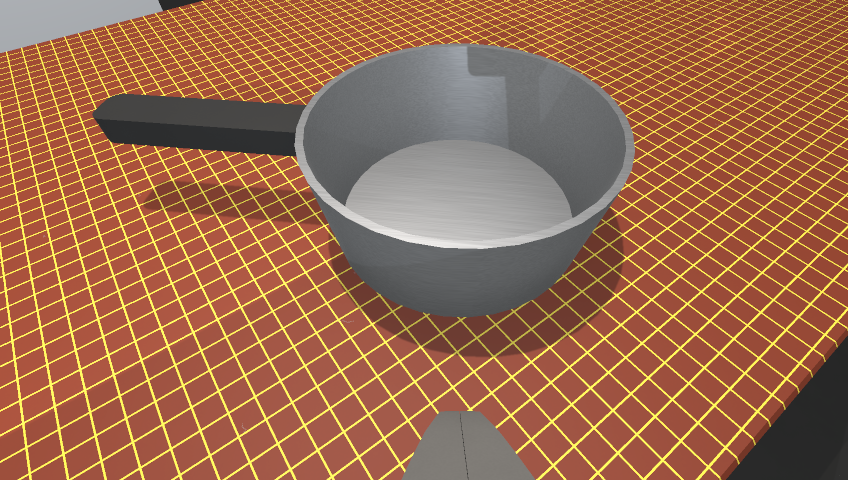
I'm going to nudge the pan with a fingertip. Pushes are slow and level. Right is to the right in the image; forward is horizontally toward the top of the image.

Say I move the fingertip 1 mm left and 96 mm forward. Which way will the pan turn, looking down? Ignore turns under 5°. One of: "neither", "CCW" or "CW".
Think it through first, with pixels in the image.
The push goes from (459, 415) to (447, 224).
In the image, it goes mostly up.
The center of mass is at (445, 183). Projected to the push's height, it's at (445, 203).
The push's line passes through the center of mass.
Pushing up, through the center of mass, slides it with almost no turn.
Answer: neither
